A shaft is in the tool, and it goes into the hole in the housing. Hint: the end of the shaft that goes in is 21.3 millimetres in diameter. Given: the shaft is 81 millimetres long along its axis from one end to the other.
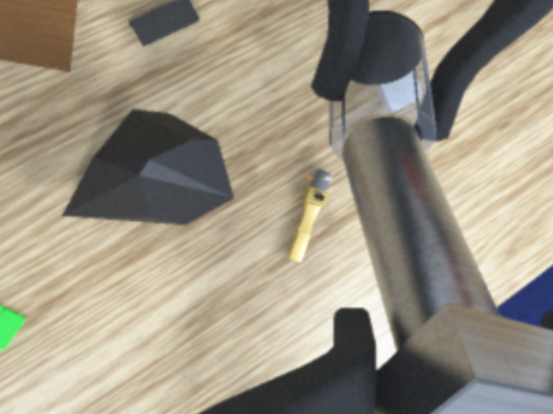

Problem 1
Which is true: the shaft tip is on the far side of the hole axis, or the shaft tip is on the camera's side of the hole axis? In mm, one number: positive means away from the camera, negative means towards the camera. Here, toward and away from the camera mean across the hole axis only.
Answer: -15
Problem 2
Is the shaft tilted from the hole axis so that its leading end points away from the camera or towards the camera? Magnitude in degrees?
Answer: Away, 14°
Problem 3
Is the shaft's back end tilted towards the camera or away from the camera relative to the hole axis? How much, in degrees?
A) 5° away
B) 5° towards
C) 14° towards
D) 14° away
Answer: C
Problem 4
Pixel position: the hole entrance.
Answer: x=382, y=139
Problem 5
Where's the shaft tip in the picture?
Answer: x=380, y=149
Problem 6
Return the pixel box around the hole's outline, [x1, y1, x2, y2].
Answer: [342, 113, 422, 163]
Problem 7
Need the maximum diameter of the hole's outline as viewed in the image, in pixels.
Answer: 80 px
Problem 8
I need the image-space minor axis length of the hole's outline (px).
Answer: 50 px
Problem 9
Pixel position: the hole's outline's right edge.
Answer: x=422, y=136
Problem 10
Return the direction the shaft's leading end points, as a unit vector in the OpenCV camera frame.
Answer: [-0.14, -0.68, 0.72]
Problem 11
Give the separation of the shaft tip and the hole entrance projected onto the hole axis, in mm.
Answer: 15 mm
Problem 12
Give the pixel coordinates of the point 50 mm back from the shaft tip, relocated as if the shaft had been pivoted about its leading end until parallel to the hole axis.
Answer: x=391, y=327
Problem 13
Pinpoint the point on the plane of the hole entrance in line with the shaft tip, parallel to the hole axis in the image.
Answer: x=377, y=106
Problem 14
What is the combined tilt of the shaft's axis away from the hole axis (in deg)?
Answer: 18°
